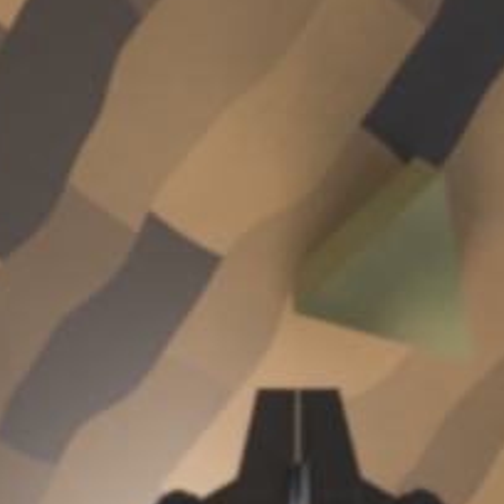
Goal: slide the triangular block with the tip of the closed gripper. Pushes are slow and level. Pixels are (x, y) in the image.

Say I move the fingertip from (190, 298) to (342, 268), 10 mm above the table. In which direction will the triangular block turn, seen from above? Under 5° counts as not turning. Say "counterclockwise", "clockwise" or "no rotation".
no rotation
